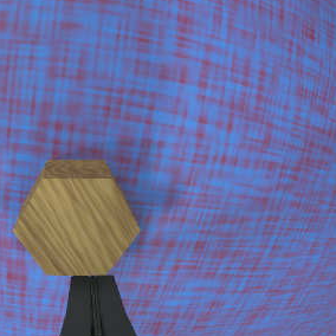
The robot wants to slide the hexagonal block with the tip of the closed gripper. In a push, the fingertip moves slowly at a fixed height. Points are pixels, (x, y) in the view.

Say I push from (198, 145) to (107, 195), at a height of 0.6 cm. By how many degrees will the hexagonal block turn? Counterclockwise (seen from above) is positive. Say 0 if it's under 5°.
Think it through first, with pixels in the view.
In the view, it goes mostly left.
The center of mass is at (76, 217). Projected to the push's height, it's at (76, 210).
The push's line passes through the center of mass.
Pushing left, through the center of mass, slides it with almost no turn.
Answer: 0
